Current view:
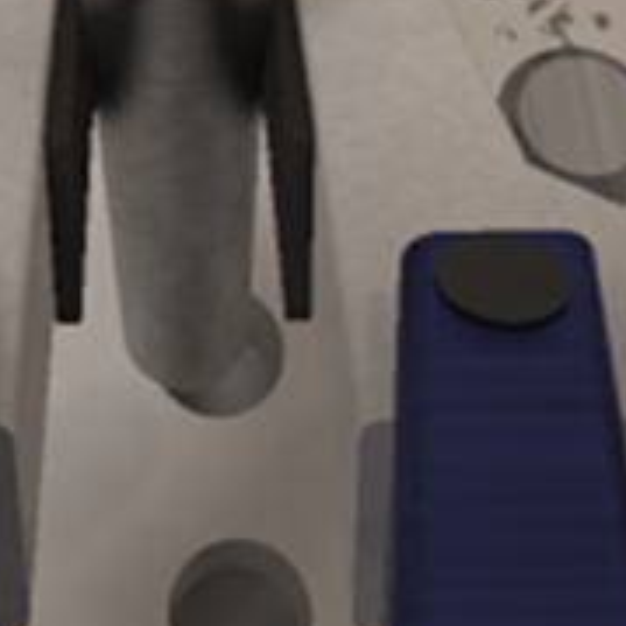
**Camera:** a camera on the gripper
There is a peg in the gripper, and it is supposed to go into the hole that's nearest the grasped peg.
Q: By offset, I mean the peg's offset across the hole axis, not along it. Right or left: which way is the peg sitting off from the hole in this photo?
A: left

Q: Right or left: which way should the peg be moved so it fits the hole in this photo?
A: right

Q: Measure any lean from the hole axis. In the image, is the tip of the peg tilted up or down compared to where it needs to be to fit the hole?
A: down

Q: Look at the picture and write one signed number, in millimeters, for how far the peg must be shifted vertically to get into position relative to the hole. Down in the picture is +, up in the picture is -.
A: -2 mm

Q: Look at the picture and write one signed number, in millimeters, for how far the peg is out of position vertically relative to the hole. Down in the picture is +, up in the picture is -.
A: +2 mm
